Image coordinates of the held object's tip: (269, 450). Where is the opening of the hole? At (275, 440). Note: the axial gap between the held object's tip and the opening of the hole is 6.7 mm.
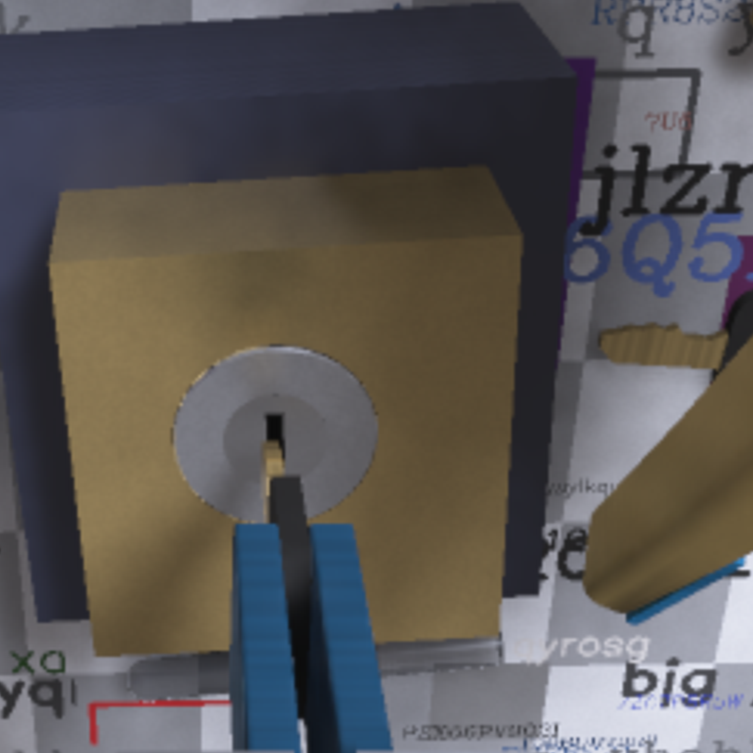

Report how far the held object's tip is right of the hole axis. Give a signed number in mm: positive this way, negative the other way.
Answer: -0.9
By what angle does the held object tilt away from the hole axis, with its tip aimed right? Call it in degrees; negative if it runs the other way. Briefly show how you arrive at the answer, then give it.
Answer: Tip at (269, 450)
30 mm back along its center line: (284, 578)
If it were straight, that would be at (284, 583)
The difference has a component of 1.1 px right
At about 8.84 px/mm, that's 1.1 / 8.84 = 0.1 mm
Its rear end leans asin(0.1 / 30) = 0° that way
=> 0
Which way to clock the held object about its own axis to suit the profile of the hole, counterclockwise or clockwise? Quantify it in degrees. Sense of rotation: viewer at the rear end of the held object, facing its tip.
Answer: Counterclockwise, 4°
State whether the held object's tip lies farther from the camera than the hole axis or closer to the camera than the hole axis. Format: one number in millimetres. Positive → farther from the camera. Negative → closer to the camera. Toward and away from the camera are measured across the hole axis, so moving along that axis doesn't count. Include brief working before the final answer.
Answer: Tip at (269, 450), hole at (275, 440)
Gap along the axis ≈ 6.7 mm
Pushed straight in, it lands at (266, 425)
Its miss has a component of 16.4 px closer to the camera
Scale that way ≈ 6.43 px/mm
Offset = 16.4 / 6.43 = 2.6 mm
=> -2.6
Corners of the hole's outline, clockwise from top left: (265, 413), (283, 412), (285, 467), (267, 468)
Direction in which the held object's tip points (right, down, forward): [0.00, -0.49, 0.87]
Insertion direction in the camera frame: [0.00, -0.52, 0.86]
